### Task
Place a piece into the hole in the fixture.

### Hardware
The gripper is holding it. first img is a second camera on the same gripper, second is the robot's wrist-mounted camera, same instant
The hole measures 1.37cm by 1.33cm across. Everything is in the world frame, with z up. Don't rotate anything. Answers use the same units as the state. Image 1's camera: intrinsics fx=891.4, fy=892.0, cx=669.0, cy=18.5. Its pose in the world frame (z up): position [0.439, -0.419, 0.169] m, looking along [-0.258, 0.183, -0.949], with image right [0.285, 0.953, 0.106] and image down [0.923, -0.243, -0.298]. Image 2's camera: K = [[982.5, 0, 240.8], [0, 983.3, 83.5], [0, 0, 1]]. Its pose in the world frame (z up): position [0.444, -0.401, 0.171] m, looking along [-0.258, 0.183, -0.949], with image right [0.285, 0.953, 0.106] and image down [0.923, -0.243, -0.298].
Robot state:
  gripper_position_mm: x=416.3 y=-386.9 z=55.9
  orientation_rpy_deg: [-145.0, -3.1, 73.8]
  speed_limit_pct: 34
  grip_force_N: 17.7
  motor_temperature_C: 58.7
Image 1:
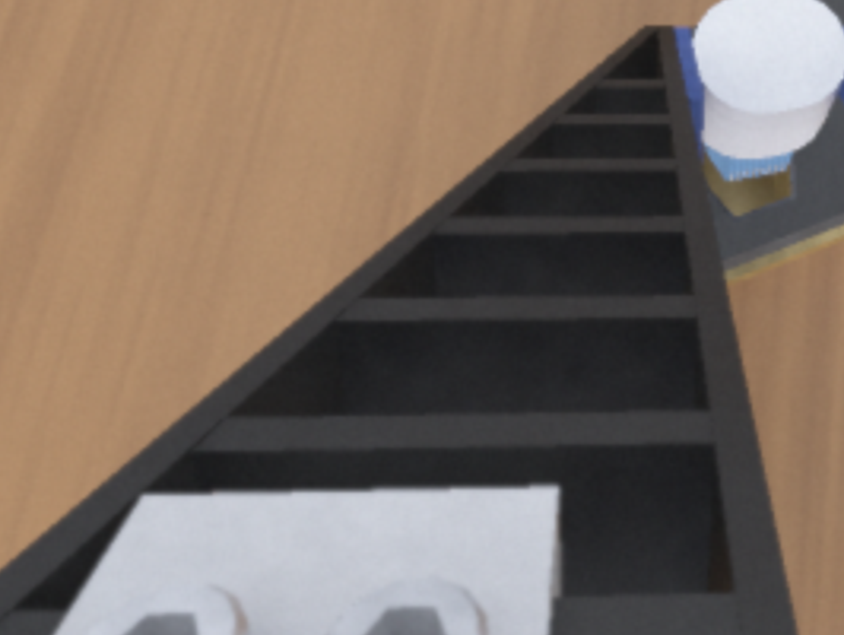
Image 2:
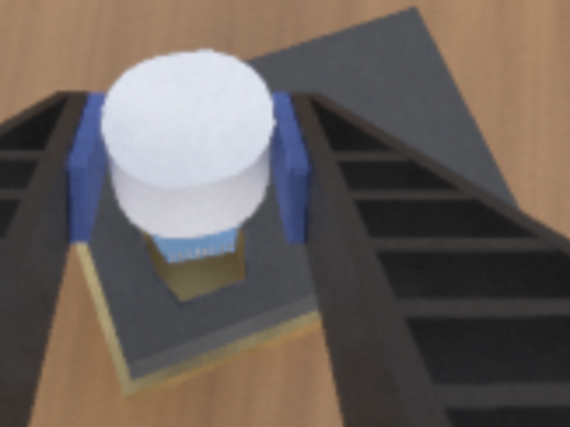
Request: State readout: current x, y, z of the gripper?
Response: x=416.3 y=-386.9 z=55.9
